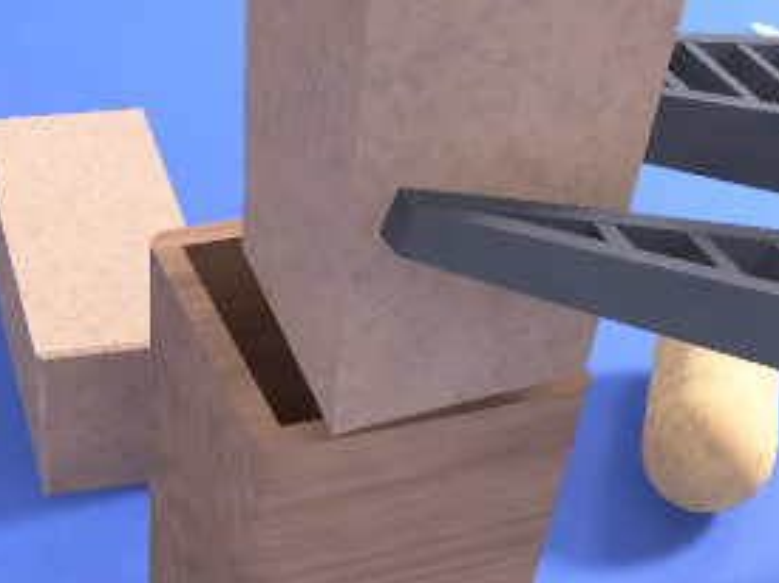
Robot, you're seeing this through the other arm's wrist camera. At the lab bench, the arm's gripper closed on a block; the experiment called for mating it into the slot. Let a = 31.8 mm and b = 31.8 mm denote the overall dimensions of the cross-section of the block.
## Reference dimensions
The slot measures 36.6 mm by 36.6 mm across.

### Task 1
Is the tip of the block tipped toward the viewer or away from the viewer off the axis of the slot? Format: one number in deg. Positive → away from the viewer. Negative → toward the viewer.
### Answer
7.0
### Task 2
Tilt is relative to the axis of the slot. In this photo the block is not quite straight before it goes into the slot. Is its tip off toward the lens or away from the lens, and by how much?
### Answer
Away from the lens, 7.0°
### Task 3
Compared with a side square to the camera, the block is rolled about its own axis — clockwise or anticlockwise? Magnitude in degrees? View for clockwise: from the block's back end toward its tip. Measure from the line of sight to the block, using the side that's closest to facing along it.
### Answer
anticlockwise, 27.5°
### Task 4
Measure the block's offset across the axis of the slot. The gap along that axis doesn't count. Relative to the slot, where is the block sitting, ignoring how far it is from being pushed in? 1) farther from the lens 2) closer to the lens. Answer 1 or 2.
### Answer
2
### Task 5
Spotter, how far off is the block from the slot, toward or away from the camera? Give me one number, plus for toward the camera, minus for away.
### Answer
+6.9 mm
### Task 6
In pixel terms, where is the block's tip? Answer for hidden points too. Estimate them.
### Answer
(409, 314)
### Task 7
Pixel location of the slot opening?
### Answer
(364, 307)
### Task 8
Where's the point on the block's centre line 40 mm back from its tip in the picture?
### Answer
(448, 18)
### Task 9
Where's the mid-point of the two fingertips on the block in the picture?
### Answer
(324, 127)
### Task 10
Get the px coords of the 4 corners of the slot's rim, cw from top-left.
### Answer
(181, 245), (436, 205), (557, 372), (280, 427)
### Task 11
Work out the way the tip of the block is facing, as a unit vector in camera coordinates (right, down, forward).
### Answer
[-0.04, 0.54, 0.84]
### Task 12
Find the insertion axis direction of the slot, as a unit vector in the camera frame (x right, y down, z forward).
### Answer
[-0.08, 0.64, 0.77]
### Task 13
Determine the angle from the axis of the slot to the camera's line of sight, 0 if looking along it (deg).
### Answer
53.4°
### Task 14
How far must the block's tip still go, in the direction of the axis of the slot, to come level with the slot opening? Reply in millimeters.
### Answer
5.0 mm
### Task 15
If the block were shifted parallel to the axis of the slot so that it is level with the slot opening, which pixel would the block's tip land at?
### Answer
(404, 347)
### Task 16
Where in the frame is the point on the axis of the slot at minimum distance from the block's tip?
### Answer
(369, 274)
